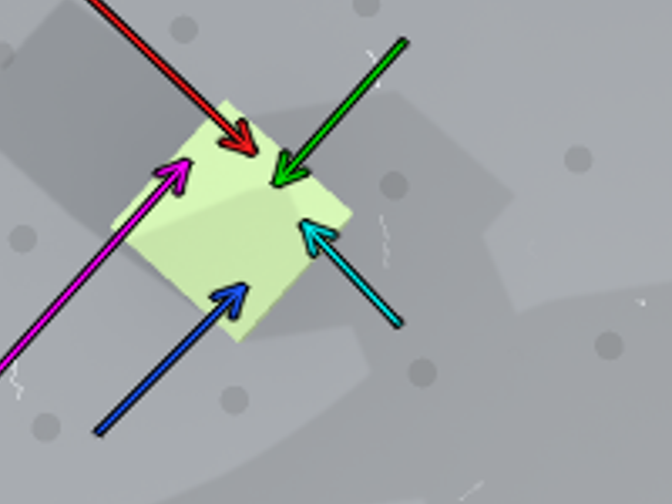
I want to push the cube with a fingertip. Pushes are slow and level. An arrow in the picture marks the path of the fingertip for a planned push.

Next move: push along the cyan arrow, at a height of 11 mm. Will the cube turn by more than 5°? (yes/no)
yes
